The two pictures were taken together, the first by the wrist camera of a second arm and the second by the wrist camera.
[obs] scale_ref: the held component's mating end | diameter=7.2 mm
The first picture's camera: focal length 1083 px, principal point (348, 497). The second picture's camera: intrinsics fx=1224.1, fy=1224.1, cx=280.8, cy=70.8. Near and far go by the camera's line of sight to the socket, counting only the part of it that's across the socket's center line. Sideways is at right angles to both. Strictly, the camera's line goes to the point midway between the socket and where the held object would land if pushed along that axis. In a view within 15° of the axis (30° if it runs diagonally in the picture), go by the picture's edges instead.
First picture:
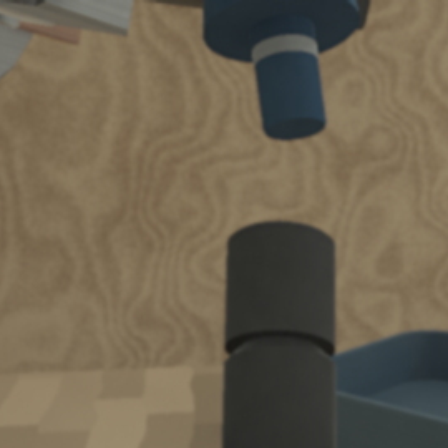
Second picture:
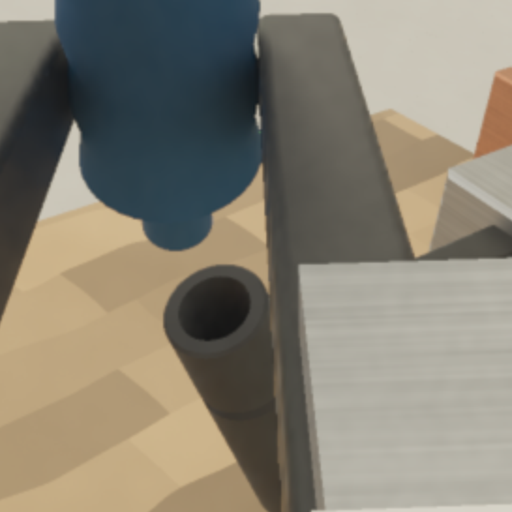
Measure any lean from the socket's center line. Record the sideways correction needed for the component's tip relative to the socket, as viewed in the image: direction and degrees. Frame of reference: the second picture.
Right, 13°

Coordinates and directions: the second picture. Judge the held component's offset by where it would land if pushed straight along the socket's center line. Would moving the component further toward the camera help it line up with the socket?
Yes

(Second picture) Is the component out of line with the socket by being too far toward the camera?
No
